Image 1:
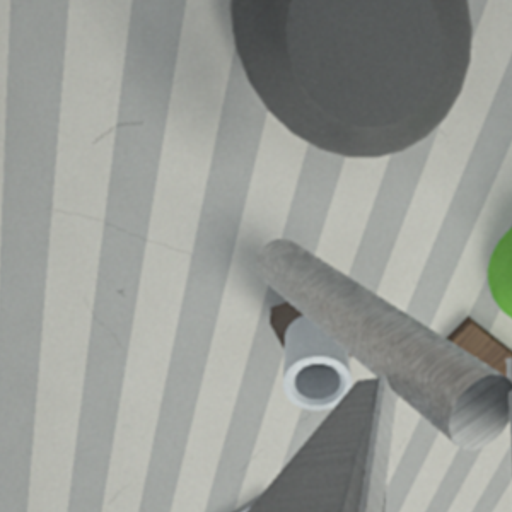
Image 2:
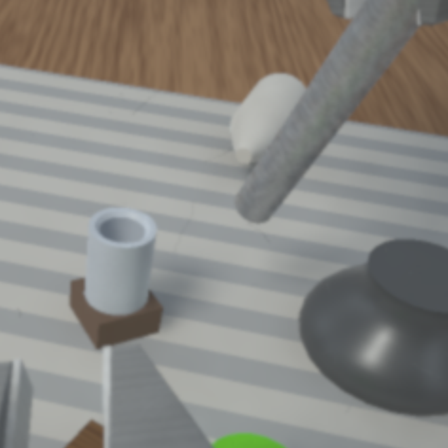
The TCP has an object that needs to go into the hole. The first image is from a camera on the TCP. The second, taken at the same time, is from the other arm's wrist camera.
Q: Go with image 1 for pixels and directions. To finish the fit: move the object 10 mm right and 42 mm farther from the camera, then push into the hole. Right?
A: No. Swing the object's tail end 21° left and 9° farther from the camera, pivoting on its leading end. Then make that move, and guide it straight in.
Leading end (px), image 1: (281, 263)
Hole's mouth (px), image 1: (317, 384)
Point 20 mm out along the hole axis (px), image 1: (319, 425)
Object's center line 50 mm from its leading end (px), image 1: (369, 328)
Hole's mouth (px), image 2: (122, 226)
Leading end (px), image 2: (253, 206)
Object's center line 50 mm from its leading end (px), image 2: (334, 93)
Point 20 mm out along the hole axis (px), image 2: (128, 168)
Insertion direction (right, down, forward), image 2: [-0.06, 0.71, 0.70]
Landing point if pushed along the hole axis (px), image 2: (252, 213)
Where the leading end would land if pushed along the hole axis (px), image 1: (282, 259)

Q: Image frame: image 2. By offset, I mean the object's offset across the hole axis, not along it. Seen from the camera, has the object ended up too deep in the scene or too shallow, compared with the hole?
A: Too deep

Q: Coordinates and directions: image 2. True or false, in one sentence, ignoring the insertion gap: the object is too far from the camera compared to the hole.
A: True, it is too far from the camera.

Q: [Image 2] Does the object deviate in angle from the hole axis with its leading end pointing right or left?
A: Left
